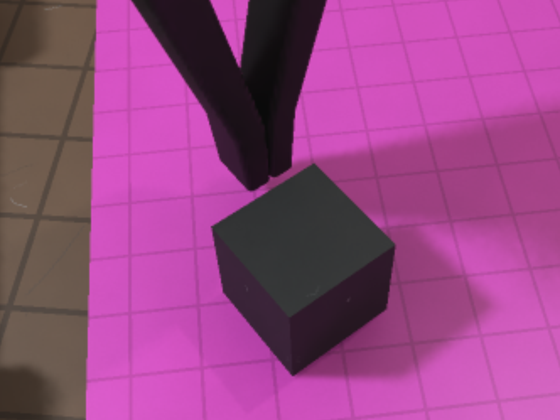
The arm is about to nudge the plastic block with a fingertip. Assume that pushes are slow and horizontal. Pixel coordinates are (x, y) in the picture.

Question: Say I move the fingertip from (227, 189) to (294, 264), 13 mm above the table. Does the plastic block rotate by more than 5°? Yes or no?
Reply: No
